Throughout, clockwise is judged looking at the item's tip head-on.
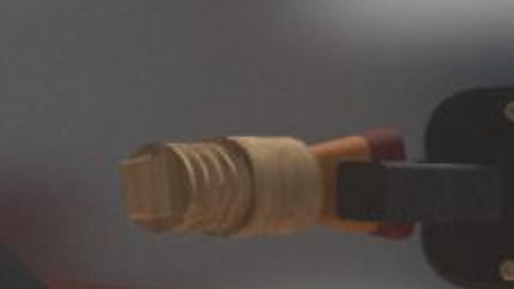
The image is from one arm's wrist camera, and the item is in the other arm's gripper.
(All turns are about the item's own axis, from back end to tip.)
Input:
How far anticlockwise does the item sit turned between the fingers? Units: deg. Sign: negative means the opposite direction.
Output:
9
